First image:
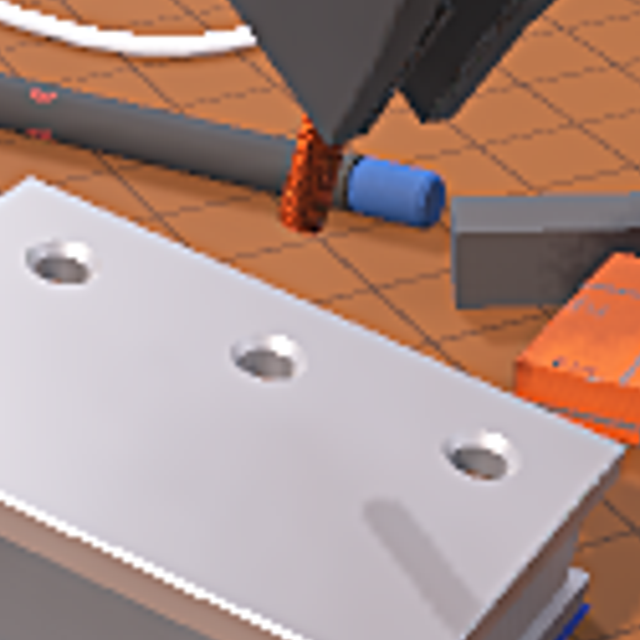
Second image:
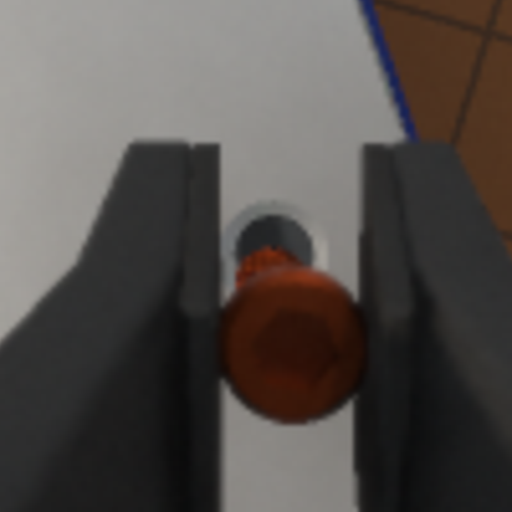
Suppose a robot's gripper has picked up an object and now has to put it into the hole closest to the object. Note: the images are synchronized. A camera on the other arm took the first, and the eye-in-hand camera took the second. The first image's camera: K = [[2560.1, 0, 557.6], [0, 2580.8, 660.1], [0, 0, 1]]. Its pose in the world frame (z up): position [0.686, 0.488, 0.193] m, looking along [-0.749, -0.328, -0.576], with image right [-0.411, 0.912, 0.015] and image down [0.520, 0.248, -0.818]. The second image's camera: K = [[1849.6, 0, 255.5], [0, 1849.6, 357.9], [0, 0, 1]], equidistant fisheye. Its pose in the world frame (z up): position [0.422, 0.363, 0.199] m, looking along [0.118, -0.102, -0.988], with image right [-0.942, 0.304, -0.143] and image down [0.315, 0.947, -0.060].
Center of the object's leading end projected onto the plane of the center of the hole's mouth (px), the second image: (286, 261)
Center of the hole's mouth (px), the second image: (273, 256)
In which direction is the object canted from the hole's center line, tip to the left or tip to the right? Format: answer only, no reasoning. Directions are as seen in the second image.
Left
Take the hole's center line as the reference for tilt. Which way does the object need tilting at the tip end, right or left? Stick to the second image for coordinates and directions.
Right
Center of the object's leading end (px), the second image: (271, 284)
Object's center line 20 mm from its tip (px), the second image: (283, 316)
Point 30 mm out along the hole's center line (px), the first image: (303, 149)
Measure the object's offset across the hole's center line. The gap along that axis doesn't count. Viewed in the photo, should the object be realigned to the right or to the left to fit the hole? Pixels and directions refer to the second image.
Left
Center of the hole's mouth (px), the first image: (268, 356)
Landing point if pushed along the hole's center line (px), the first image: (278, 355)
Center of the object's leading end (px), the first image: (300, 223)
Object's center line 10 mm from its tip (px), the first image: (319, 150)
